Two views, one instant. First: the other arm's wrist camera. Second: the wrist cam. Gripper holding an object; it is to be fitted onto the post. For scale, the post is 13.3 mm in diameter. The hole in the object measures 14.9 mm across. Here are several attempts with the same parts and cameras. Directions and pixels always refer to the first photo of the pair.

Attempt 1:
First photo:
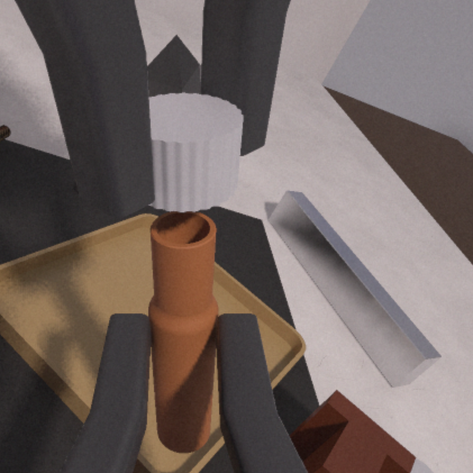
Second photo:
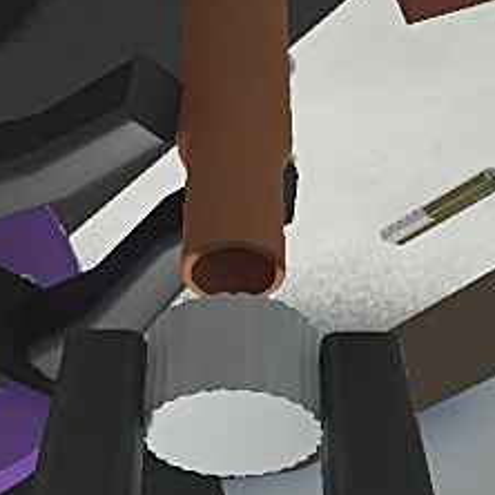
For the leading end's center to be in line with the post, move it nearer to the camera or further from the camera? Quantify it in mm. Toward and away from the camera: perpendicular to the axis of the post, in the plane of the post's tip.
0 mm
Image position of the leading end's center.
[182, 181]

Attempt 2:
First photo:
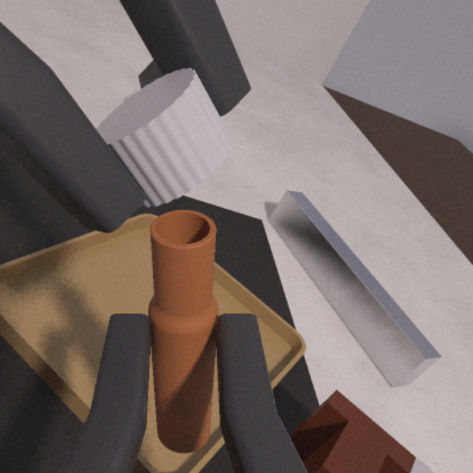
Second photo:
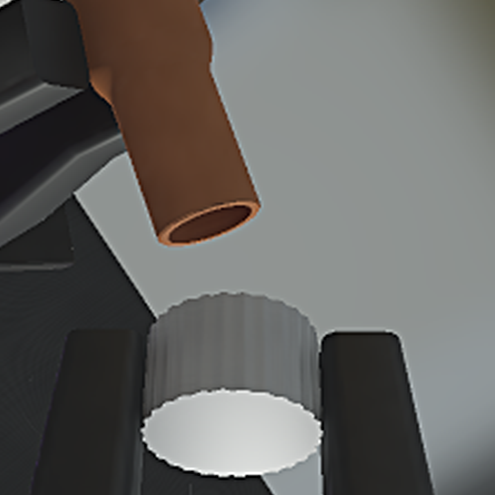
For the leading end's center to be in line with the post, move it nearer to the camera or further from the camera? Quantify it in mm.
2 mm further
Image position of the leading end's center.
[180, 168]

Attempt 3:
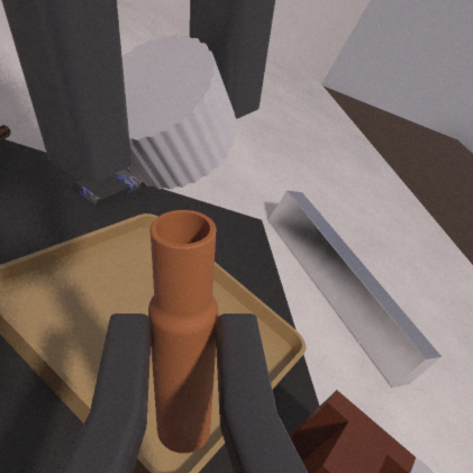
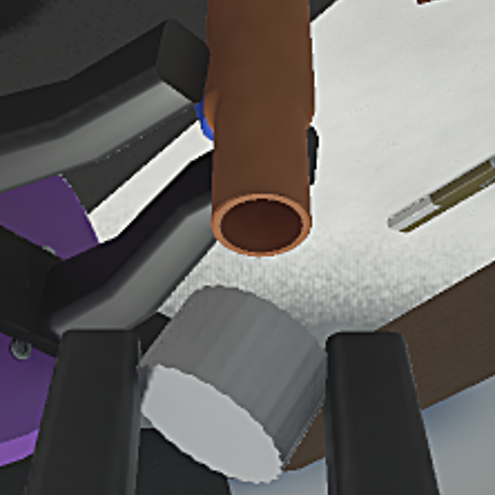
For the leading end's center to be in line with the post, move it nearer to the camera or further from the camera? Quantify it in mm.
0 mm
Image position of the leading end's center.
[180, 139]
